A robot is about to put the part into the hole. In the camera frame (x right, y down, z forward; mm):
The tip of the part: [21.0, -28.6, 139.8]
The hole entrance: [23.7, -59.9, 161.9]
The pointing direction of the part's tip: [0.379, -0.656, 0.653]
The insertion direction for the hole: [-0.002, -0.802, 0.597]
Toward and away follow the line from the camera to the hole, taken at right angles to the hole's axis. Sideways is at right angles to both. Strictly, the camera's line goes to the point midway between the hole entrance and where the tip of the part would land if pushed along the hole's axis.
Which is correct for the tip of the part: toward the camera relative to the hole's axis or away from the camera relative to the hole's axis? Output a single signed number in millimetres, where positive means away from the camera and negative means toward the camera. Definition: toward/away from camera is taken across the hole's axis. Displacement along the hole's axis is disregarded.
0

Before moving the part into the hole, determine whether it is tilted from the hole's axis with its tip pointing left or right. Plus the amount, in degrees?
right, 19.9°

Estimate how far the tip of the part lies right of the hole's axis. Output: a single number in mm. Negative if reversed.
-3

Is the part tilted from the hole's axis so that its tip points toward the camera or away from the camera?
away
